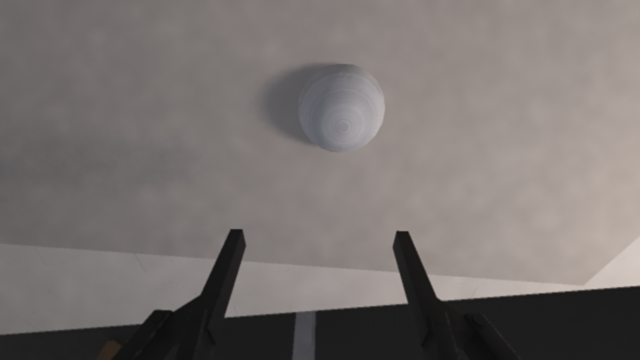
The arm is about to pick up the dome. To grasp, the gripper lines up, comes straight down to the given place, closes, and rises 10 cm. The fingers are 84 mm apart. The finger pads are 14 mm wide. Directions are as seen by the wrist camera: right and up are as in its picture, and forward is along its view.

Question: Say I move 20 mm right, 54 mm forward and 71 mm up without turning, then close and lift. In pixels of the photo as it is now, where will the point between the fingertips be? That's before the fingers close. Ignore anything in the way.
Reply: (346, 130)

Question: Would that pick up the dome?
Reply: Yes.
